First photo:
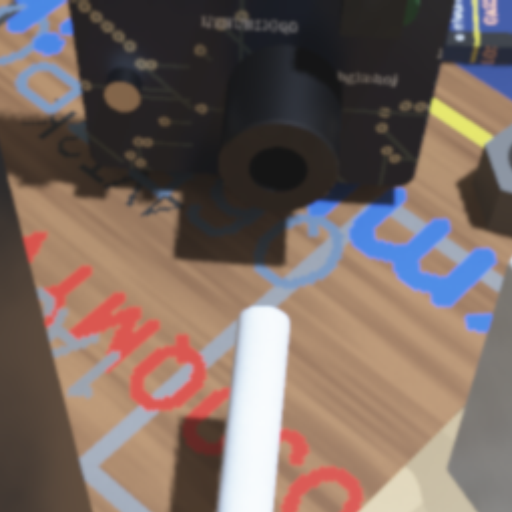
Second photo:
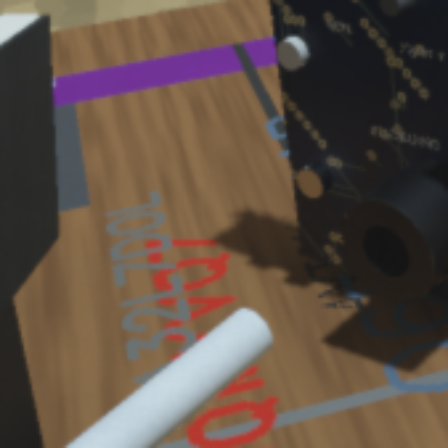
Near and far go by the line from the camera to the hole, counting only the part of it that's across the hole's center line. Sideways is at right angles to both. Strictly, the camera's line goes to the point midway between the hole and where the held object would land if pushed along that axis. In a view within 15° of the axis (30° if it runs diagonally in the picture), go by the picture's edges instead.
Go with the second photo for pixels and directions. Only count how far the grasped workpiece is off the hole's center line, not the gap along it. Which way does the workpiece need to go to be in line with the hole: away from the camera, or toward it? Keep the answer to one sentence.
It needs to go away from the camera.
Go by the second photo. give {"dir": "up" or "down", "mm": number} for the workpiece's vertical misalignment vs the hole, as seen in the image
{"dir": "up", "mm": 3.2}
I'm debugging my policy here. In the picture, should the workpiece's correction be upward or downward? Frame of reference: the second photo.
Downward
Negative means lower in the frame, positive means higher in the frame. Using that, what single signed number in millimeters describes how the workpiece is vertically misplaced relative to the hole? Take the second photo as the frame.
+3.2 mm
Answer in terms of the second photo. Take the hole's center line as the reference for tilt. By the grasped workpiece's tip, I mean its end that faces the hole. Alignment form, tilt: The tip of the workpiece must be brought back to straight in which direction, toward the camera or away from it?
The tip must be brought back 2.5° away from the camera.
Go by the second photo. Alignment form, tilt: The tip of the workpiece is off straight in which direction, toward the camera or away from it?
The tip is off straight by 2.5° toward the camera.
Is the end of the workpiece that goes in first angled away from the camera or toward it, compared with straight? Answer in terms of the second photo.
toward
